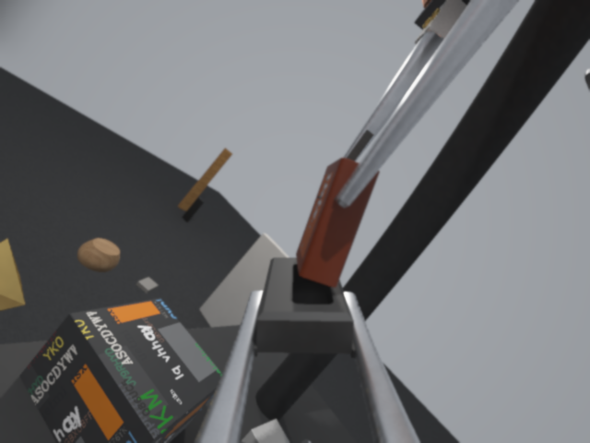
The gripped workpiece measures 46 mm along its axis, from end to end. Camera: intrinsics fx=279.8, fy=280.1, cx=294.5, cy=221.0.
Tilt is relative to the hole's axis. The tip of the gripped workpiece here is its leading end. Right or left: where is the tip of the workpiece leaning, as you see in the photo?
left
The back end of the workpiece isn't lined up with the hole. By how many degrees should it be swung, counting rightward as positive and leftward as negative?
-18°
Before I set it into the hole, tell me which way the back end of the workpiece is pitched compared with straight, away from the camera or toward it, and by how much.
Away from the camera by 10°
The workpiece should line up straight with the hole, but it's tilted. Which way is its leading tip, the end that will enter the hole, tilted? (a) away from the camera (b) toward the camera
b
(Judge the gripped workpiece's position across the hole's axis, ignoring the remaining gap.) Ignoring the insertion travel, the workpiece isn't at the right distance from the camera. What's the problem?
It's too close to the camera.
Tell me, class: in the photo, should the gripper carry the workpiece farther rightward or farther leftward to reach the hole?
It should carry it farther leftward.
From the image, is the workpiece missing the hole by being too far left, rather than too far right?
No
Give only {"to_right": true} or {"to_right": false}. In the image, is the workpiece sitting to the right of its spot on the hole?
{"to_right": true}
